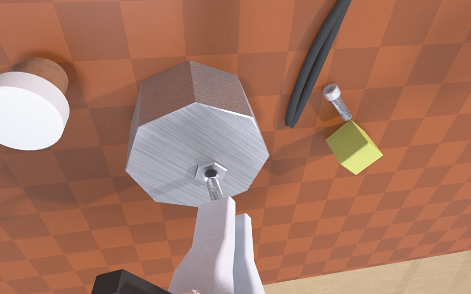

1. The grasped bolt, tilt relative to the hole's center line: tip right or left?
Left
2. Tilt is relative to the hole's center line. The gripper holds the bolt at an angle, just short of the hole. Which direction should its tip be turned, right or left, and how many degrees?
Right, 6 degrees
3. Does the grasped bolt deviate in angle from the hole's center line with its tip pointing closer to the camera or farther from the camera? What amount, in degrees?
Farther, 3°
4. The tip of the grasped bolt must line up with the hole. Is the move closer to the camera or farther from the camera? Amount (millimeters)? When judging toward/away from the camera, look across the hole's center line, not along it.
0.0 mm
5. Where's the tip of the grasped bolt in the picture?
[211, 180]
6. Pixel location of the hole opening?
[210, 175]
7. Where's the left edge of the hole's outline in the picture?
[204, 176]
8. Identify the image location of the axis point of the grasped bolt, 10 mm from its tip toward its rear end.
[216, 195]
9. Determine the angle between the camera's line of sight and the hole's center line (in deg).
47°
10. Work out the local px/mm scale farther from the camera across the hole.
1.4
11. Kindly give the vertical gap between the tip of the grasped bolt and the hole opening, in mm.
3.9 mm
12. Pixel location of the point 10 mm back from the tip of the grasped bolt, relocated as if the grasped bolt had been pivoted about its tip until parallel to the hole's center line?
[214, 196]
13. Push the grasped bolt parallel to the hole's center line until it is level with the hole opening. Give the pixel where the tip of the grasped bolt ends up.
[210, 175]
